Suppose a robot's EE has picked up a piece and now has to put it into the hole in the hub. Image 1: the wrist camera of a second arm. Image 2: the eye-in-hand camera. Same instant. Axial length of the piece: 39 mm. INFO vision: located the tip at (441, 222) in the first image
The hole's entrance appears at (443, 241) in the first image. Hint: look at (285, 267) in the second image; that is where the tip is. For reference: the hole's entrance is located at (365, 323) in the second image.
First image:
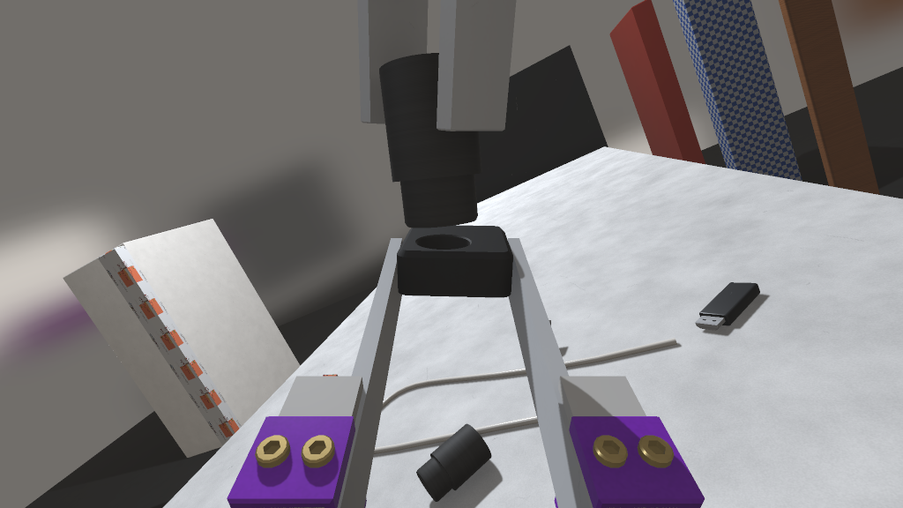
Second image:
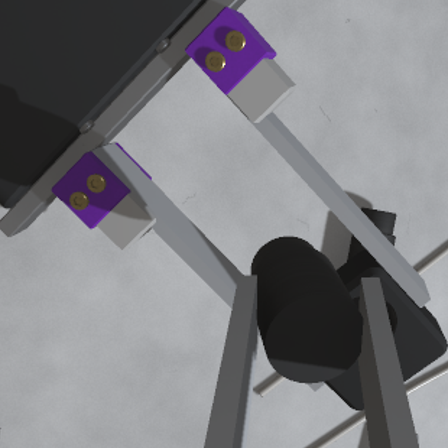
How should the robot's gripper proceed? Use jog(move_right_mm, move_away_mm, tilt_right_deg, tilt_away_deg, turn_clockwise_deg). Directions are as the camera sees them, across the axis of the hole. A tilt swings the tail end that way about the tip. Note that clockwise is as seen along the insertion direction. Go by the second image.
jog(20.4, 32.1, -8, -2, 0)
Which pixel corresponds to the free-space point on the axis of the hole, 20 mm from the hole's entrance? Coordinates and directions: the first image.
(443, 187)
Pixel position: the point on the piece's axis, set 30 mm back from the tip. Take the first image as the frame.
(430, 106)
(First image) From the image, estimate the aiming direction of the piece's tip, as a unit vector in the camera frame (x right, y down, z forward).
[0.10, 0.98, 0.20]
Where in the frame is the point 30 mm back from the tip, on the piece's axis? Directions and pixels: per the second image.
(307, 320)
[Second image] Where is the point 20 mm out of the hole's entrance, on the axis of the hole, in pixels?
(374, 357)
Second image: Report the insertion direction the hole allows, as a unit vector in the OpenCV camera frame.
[-0.07, -0.45, 0.89]
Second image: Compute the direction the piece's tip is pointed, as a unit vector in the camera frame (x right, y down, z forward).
[-0.22, -0.45, 0.86]
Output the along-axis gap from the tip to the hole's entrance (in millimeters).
15.9 mm
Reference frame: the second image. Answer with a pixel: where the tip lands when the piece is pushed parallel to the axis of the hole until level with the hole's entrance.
(283, 245)
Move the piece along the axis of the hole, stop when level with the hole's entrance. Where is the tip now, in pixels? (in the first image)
(441, 277)
